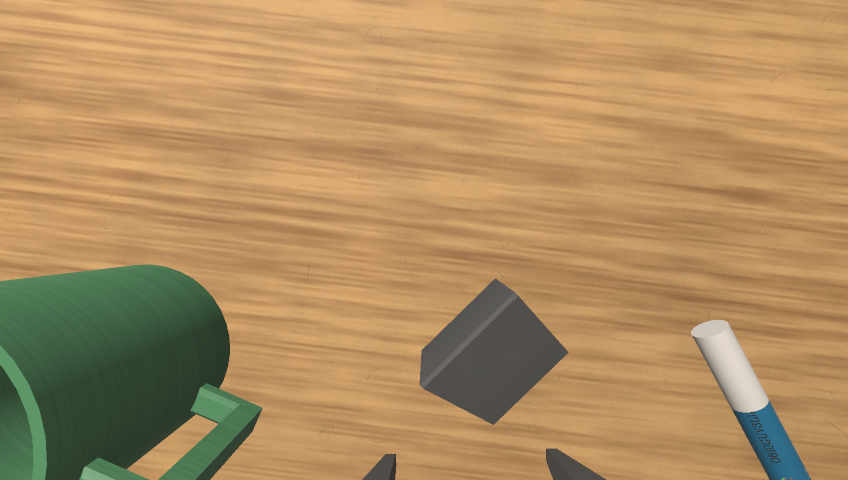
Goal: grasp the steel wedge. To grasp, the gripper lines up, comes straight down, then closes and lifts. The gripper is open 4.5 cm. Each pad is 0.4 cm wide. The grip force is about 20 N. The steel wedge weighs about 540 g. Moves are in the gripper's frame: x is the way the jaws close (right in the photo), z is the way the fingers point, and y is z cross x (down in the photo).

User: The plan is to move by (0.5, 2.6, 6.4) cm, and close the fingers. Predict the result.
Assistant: The fingers miss it, and close on air.

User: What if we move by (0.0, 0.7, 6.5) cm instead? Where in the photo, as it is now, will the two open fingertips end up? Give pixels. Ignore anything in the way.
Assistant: (407, 396) and (506, 393)

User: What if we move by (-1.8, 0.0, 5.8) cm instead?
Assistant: (366, 389) and (469, 385)
